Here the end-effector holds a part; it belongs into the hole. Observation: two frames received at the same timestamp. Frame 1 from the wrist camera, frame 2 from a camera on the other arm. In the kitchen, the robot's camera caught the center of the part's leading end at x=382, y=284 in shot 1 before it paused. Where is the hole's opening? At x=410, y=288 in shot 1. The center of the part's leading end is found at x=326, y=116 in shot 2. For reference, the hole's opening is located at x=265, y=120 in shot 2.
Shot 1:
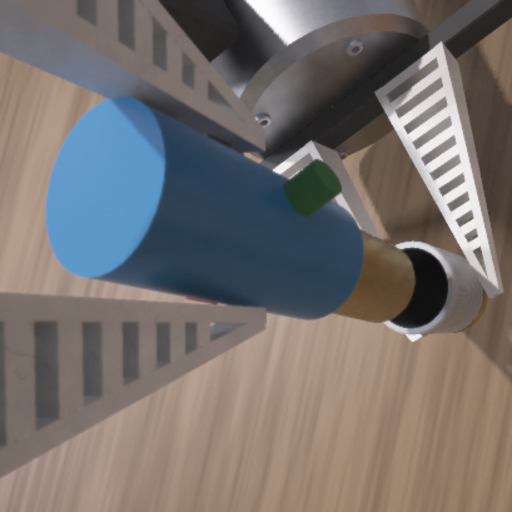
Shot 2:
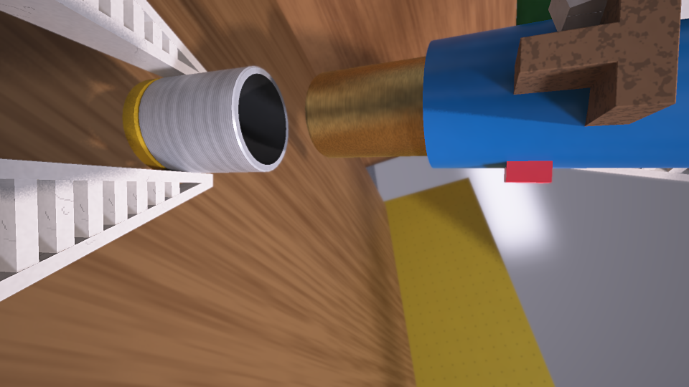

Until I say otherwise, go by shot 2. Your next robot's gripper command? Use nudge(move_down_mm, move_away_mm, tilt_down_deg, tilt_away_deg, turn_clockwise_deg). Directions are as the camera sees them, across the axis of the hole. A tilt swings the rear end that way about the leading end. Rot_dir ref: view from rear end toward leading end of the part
nudge(-0.1, -0.1, 1, 9, 0)
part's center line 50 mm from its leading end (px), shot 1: x=201, y=221
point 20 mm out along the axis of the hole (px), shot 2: x=343, y=115
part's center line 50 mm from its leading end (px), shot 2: x=598, y=93
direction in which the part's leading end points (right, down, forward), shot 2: [-0.90, -0.03, 0.43]
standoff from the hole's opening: 15.9 mm
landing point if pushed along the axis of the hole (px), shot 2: x=265, y=121
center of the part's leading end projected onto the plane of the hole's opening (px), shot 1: x=410, y=288

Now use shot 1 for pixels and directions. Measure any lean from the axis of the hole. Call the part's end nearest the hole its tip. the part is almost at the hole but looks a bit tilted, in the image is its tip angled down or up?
its tip is angled down.

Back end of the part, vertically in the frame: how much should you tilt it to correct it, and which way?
6°, down
